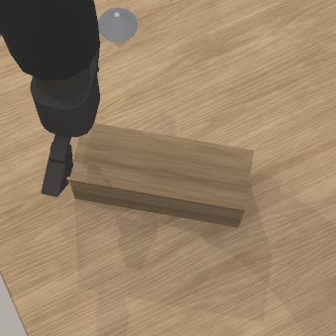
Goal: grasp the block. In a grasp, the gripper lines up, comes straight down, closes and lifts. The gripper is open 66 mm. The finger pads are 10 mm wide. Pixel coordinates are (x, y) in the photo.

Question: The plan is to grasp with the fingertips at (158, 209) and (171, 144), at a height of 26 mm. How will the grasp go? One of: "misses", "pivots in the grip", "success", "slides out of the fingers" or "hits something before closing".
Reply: success
